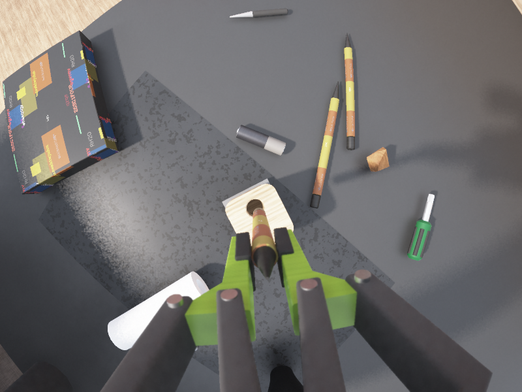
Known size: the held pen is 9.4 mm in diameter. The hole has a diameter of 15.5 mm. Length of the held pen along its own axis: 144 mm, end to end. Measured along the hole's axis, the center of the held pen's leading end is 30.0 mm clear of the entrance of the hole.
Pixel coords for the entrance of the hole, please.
(255, 208)
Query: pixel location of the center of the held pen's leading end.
(259, 213)
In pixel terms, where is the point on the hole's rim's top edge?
(255, 199)
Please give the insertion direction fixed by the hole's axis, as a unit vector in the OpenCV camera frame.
[-0.07, -0.03, 1.00]
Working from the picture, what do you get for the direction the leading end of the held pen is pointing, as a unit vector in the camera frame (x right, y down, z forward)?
[-0.02, -0.07, 1.00]
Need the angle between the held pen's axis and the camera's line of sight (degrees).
7°
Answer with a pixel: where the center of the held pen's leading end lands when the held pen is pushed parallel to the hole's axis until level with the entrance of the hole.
(257, 210)
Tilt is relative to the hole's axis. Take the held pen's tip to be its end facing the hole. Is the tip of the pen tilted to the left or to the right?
The tip is tilted to the right.
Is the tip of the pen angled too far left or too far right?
Too far right
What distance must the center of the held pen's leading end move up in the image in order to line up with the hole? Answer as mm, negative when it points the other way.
2.2
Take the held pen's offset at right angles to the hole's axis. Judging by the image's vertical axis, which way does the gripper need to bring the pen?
Up
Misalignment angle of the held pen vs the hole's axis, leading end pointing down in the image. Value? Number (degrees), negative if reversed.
-2
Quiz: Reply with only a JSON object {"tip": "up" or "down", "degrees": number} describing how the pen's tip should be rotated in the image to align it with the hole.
{"tip": "down", "degrees": 2}
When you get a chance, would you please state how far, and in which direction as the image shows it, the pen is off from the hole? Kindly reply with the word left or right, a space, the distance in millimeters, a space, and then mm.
right 1.4 mm
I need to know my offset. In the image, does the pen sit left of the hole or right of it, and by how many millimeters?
Right of it, 1.4 mm
